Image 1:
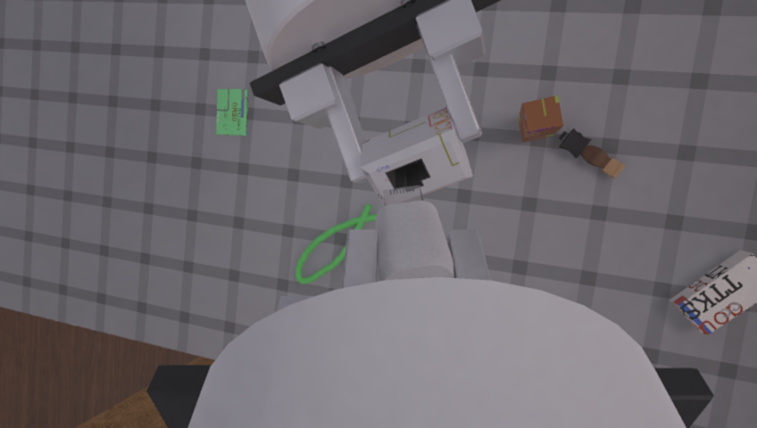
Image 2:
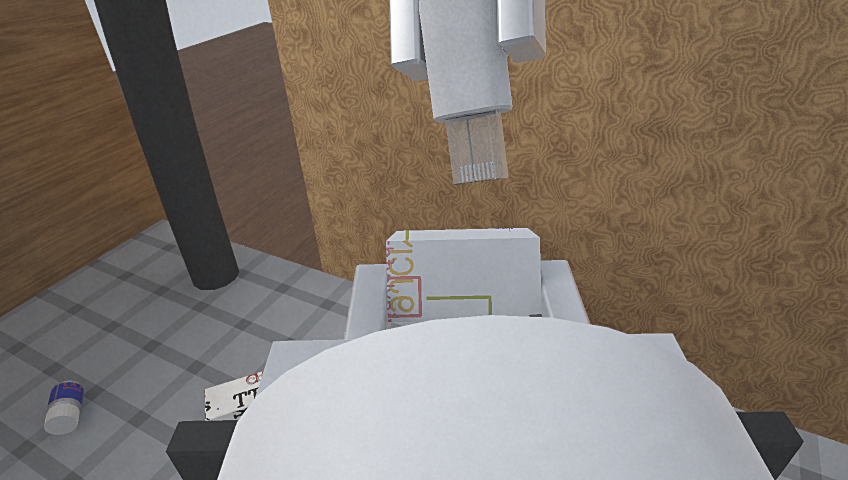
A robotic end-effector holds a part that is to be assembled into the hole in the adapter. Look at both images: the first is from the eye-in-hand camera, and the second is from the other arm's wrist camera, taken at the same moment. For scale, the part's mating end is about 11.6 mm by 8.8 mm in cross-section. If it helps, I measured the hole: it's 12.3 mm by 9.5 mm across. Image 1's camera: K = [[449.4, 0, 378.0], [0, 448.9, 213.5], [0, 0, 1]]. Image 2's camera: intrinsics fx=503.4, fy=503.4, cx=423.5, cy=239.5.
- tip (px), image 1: (402, 196)
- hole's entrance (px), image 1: (408, 174)
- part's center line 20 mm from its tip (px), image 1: (408, 228)
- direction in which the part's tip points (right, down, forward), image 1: [-0.04, -0.48, 0.88]
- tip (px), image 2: (481, 181)
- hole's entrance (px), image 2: (472, 229)
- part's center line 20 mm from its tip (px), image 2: (470, 93)
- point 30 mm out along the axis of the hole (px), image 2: (469, 100)
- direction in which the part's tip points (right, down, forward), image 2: [0.14, 0.99, 0.10]
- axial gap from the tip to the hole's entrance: 11.2 mm
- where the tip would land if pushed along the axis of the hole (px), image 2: (482, 229)
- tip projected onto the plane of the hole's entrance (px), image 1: (401, 177)
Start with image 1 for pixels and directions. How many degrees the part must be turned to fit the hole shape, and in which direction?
18° counterclockwise
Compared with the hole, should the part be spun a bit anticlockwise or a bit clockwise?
anticlockwise
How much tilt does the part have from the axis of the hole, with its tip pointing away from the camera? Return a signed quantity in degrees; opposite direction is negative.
8
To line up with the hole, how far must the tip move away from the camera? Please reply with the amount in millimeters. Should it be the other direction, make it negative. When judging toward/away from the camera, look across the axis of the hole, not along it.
-0.9
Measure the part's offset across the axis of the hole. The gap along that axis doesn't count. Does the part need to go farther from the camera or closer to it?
Closer to the camera, by 0.9 mm.
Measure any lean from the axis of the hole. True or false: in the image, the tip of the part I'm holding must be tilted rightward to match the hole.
True
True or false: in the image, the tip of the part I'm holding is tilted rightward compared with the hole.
False
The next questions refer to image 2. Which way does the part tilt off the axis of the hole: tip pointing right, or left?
right
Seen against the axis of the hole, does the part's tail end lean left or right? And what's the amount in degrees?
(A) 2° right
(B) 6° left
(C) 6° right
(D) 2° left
B
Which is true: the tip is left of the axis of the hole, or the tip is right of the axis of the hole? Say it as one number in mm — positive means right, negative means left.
2.4
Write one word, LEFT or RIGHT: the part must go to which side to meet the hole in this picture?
LEFT
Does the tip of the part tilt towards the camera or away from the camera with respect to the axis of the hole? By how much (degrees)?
7° away
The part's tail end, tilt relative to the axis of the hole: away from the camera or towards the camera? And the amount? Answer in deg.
7° towards
